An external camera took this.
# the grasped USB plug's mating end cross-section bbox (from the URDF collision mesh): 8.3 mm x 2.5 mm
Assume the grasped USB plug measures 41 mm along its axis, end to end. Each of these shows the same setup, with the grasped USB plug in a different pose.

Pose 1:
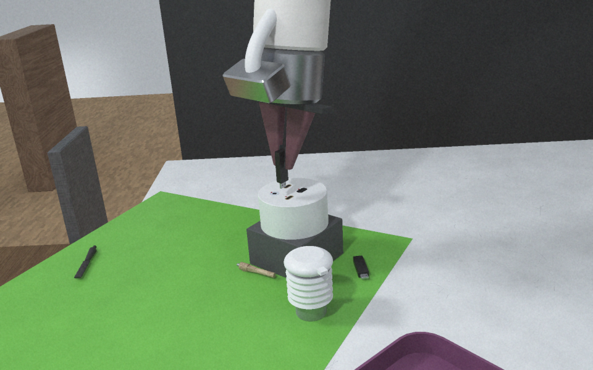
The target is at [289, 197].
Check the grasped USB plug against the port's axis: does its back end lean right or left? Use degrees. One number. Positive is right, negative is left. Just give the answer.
0
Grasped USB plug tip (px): [283, 187]
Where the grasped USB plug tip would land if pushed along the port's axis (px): [283, 198]
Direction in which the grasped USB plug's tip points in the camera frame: [0.05, 0.90, 0.43]

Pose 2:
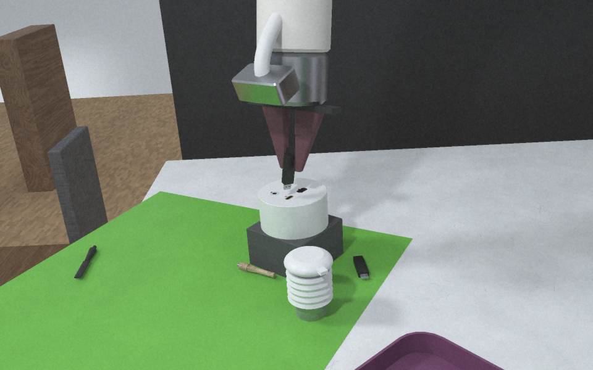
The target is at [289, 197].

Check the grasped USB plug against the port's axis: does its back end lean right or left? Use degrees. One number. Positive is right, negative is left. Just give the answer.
8
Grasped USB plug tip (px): [287, 188]
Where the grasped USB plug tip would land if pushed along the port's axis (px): [287, 197]
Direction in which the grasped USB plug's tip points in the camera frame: [-0.08, 0.88, 0.47]

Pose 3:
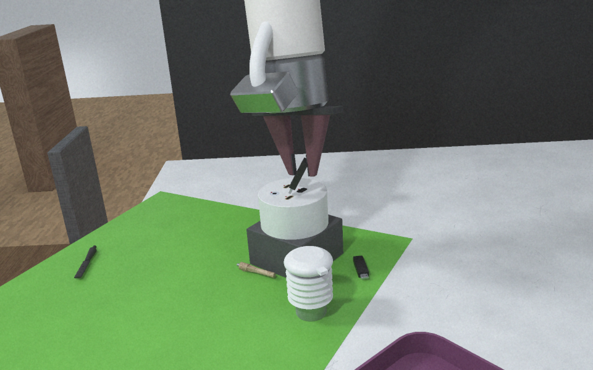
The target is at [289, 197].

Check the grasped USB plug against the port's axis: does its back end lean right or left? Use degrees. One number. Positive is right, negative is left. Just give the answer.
27
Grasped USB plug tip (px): [290, 192]
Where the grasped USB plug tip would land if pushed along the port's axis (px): [290, 197]
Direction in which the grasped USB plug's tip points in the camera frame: [-0.41, 0.78, 0.47]

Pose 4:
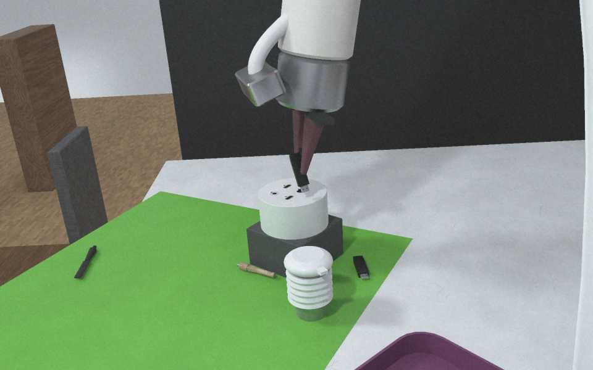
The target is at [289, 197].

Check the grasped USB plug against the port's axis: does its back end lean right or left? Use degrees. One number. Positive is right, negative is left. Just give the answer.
-13
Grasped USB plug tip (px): [305, 191]
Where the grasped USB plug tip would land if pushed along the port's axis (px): [306, 199]
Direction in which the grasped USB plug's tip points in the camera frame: [0.29, 0.94, 0.16]

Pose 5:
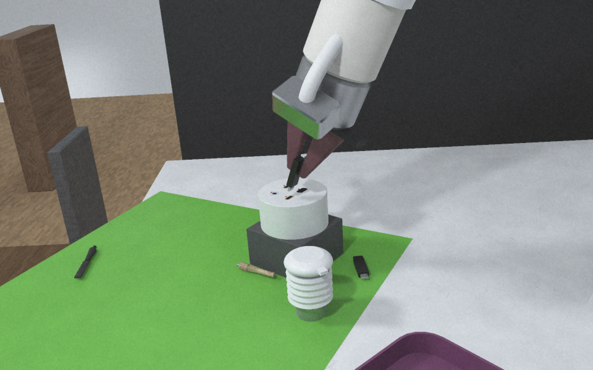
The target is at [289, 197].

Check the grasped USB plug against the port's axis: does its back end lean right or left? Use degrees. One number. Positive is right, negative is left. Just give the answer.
16
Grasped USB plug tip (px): [290, 189]
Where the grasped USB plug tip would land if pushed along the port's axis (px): [290, 198]
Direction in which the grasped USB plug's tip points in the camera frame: [-0.22, 0.76, 0.61]

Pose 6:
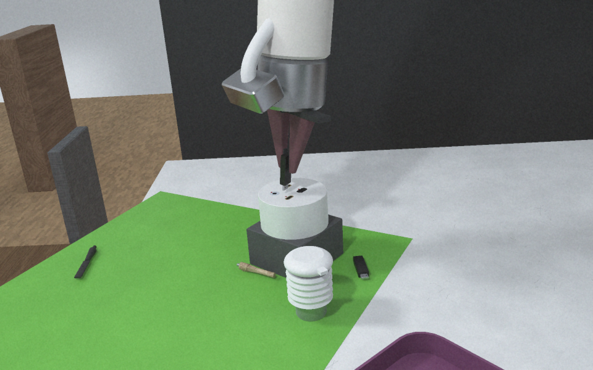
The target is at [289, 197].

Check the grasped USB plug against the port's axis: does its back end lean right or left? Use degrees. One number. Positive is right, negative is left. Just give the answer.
5
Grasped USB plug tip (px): [285, 189]
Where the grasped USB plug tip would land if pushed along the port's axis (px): [285, 193]
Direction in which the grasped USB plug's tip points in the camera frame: [-0.04, 0.88, 0.48]

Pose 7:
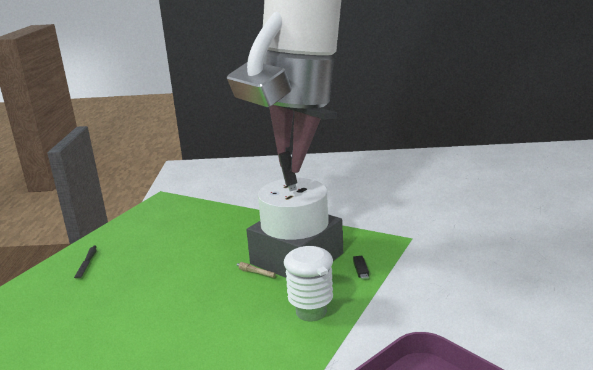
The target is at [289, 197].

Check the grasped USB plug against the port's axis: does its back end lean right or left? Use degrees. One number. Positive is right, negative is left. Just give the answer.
-9
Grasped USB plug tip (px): [293, 190]
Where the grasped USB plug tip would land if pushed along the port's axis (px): [293, 199]
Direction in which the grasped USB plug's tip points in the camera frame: [0.22, 0.93, 0.28]

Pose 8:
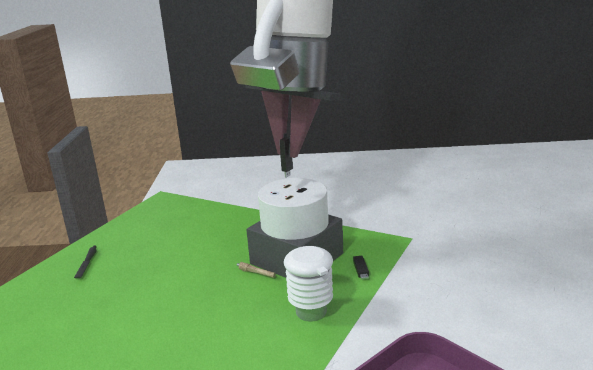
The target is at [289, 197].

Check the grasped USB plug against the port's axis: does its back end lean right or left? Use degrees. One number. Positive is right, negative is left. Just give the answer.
0
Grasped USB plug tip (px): [287, 176]
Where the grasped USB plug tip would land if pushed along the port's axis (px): [289, 197]
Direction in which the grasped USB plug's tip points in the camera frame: [0.06, 0.91, 0.40]
